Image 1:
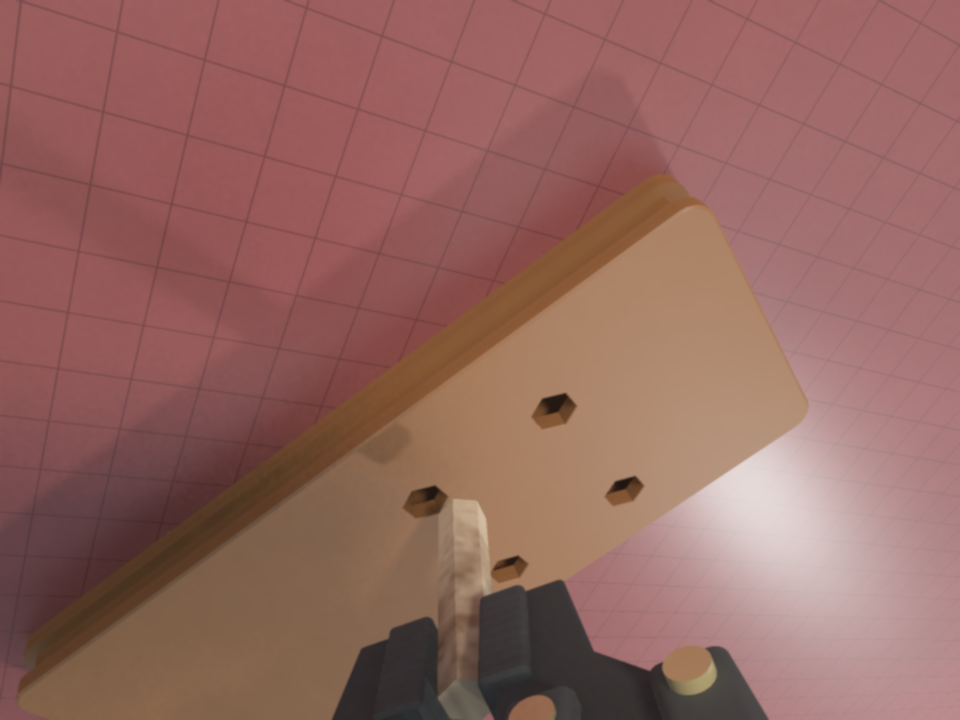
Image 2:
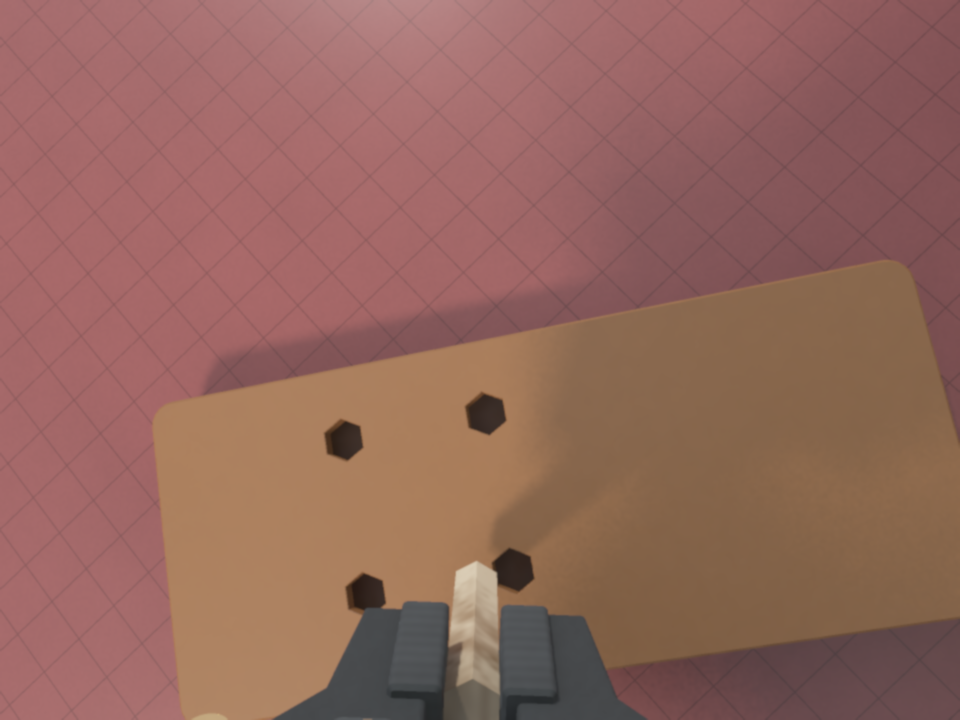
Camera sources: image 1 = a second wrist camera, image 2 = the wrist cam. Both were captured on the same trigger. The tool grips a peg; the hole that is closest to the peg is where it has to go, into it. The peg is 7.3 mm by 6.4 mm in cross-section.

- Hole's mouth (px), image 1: [425, 502]
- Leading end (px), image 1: [462, 516]
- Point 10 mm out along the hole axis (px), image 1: [440, 549]
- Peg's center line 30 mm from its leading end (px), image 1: [468, 667]
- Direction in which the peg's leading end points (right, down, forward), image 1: [-0.04, -0.42, 0.91]
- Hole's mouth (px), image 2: [513, 571]
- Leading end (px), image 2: [476, 583]
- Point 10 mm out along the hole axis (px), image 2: [505, 578]
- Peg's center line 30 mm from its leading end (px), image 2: [472, 686]
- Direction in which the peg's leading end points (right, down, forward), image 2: [0.01, -0.14, 0.99]
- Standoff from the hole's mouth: 7 mm
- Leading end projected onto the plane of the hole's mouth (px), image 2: [482, 577]
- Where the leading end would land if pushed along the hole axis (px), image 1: [450, 483]

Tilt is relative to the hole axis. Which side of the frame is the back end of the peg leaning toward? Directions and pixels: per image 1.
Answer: Left

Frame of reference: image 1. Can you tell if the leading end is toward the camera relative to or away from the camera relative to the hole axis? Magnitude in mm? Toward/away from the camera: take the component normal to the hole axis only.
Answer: Toward, 2 mm

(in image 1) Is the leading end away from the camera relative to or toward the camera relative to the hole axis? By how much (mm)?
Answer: Toward, 2 mm

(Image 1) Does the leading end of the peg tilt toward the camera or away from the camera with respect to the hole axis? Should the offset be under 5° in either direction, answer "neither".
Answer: Away

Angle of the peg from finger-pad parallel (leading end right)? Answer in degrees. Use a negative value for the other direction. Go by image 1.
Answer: 0

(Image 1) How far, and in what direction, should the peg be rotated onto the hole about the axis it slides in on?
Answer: 13 degrees counterclockwise

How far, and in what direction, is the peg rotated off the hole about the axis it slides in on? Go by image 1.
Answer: 13 degrees clockwise

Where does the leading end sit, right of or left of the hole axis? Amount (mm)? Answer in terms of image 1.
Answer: Right, 5 mm

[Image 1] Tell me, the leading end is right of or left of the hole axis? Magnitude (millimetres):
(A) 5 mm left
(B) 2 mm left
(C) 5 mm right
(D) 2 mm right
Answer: C

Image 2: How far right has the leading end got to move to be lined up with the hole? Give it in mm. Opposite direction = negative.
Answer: 5

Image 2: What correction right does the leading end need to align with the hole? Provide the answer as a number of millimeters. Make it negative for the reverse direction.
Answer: 5

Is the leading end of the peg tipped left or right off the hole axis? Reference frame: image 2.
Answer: Left

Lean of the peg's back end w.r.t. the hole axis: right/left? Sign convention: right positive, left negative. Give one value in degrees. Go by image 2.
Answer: 8
